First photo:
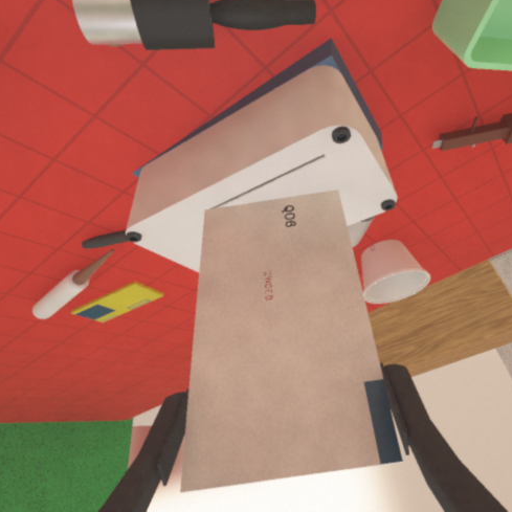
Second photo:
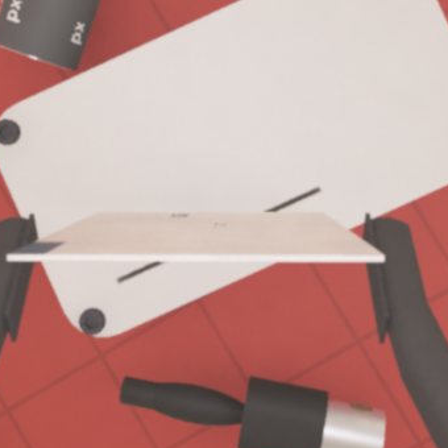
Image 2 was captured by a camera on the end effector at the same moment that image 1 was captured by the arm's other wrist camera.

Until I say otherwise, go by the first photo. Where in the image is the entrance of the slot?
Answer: [263, 184]

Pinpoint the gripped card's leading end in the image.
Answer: [271, 200]

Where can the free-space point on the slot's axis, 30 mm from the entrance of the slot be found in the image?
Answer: [266, 252]

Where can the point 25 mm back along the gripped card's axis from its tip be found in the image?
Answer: [275, 254]

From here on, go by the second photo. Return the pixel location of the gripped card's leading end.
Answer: [210, 213]

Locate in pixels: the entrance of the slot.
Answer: [218, 235]

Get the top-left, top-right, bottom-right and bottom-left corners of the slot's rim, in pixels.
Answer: [120, 277], [315, 188], [317, 193], [122, 282]

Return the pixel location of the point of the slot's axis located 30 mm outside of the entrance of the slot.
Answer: [217, 245]

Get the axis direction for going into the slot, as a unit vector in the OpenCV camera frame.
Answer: [0.03, 0.02, 1.00]

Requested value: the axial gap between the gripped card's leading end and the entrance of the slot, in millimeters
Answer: 3.9

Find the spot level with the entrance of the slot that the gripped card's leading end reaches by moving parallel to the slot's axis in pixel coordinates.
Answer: [210, 213]

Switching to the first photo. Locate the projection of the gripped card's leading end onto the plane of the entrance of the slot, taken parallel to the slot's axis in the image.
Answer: [271, 192]

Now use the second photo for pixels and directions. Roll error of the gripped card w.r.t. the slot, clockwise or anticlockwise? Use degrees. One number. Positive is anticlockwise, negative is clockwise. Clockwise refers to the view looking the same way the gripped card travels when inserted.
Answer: -24

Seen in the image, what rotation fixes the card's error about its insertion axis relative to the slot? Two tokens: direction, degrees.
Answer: anticlockwise 24

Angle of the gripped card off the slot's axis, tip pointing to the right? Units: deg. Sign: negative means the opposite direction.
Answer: 1

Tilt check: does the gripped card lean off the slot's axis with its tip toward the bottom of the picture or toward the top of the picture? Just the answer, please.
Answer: Up

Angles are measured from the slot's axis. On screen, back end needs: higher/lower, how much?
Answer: Higher, 2°

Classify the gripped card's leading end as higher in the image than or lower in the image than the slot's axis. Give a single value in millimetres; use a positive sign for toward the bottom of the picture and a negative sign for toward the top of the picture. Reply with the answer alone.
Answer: -5.4
